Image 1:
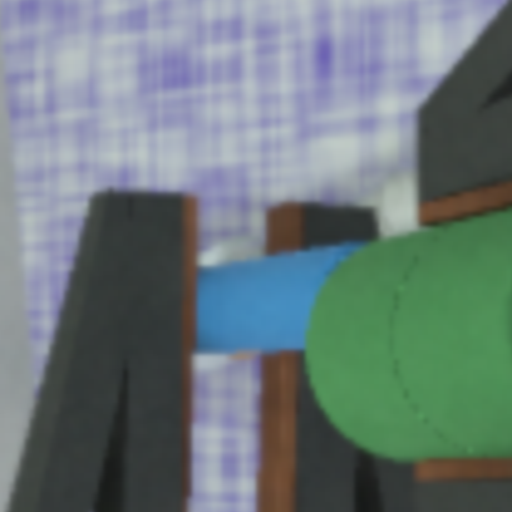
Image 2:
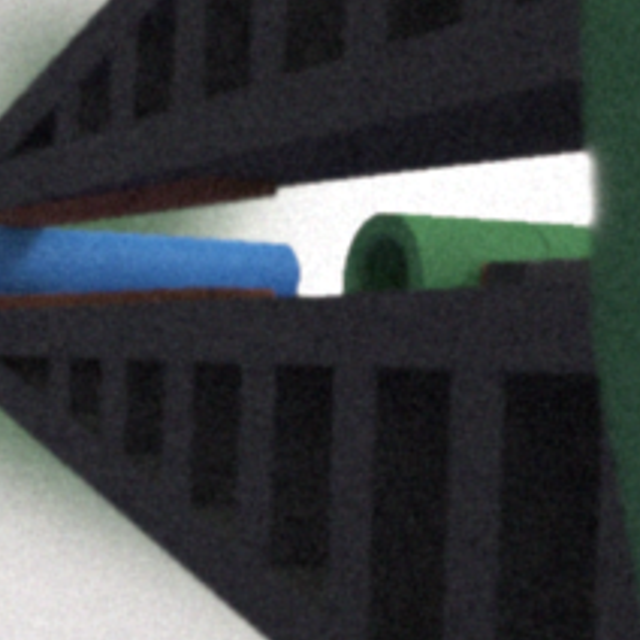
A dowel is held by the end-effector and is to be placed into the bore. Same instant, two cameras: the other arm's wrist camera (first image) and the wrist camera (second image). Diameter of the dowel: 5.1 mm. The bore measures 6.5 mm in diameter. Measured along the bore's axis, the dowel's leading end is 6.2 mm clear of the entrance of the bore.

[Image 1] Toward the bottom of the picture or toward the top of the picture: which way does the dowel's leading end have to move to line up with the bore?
Down
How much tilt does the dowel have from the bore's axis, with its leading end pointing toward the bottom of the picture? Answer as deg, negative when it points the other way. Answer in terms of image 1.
1
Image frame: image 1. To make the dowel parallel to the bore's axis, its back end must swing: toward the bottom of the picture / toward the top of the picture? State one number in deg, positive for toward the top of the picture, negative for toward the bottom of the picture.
-1
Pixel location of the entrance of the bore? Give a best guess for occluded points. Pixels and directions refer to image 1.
(412, 347)
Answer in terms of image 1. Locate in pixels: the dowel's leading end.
(365, 293)
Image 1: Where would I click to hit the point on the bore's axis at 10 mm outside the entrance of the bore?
(341, 356)
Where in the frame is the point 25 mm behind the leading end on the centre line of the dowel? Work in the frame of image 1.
(215, 309)
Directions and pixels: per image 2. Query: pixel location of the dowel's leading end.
(286, 276)
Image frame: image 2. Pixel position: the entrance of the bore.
(379, 281)
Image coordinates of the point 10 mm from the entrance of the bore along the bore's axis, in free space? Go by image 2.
(262, 275)
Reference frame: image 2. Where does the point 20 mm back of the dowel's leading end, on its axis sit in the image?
(39, 264)
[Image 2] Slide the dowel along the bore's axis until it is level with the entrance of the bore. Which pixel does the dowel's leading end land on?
(358, 280)
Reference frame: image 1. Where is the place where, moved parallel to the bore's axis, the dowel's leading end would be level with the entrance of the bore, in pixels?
(410, 285)
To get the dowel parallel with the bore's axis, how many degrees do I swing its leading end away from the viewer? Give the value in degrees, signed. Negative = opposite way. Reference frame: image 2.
1
